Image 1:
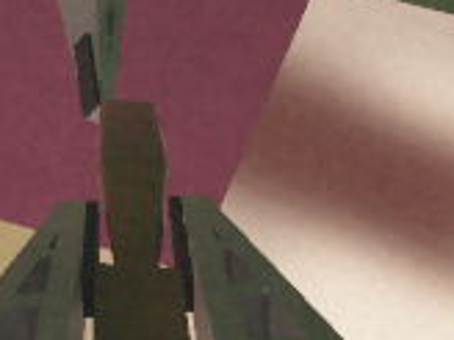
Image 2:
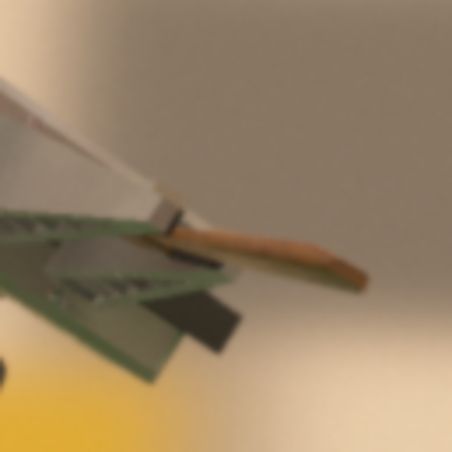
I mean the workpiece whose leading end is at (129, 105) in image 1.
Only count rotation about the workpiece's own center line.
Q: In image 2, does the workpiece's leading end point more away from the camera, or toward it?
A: toward
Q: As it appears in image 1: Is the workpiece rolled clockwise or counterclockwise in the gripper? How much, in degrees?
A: clockwise, 6.9 degrees
